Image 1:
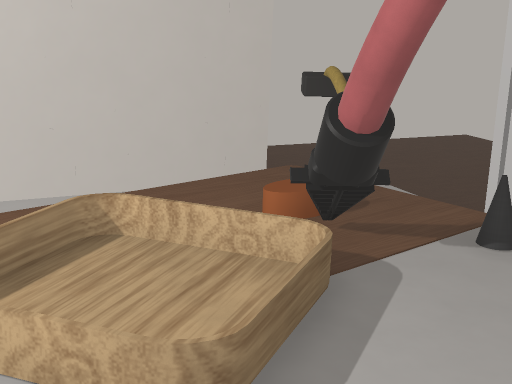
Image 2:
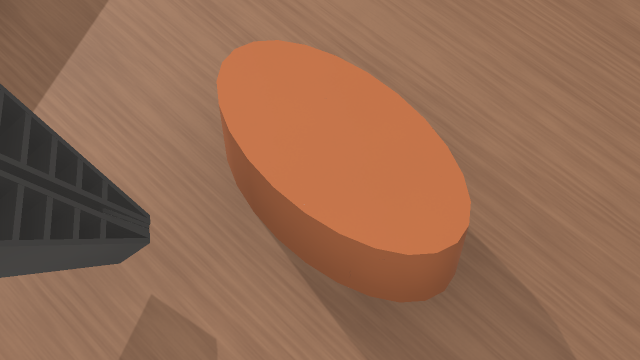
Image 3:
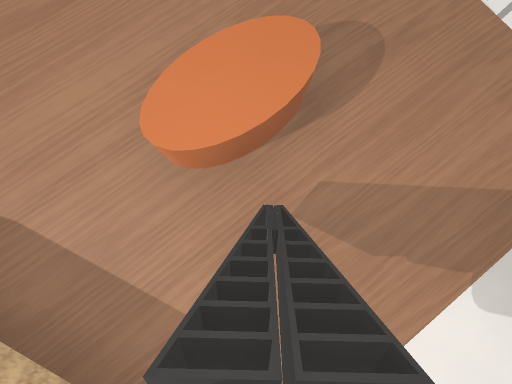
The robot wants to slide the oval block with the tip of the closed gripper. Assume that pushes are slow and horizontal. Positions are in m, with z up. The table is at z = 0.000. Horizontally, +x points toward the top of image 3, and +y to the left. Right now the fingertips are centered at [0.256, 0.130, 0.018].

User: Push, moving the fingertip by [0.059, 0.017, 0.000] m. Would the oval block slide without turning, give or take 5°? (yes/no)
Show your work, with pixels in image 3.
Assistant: The push goes from [272, 217] to [243, 120].
In image 3, it goes mostly up.
The center of mass is at [235, 97].
The push's line passes through the center of mass.
Pushing up, through the center of mass, slides it with almost no turn.
Answer: yes

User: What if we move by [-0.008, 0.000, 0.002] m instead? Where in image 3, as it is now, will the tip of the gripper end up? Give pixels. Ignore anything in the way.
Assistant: [272, 230]
